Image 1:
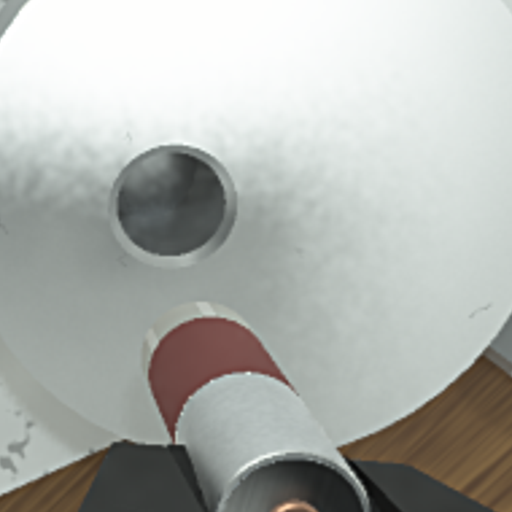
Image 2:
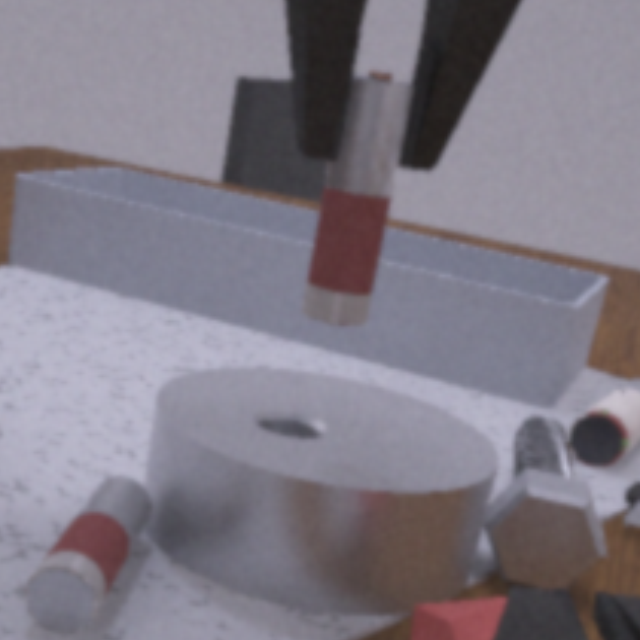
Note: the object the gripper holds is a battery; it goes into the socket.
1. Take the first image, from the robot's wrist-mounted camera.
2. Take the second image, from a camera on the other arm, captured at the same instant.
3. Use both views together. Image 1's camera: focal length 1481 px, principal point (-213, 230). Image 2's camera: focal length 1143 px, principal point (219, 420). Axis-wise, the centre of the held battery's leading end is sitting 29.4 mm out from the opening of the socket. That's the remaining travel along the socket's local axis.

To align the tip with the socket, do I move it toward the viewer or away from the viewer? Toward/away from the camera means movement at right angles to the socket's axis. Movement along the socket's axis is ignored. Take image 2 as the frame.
Away

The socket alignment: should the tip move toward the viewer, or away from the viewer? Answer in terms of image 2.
Away
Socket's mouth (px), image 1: (172, 206)
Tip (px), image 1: (198, 355)
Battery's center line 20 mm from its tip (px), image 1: (229, 411)
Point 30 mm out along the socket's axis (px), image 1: (211, 259)
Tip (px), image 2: (333, 317)
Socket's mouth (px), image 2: (290, 424)
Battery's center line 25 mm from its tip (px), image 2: (355, 202)
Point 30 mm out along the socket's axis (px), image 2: (313, 300)
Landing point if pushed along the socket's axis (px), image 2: (309, 444)
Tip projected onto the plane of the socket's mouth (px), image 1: (163, 291)

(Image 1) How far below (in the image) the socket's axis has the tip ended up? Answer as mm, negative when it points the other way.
12.6
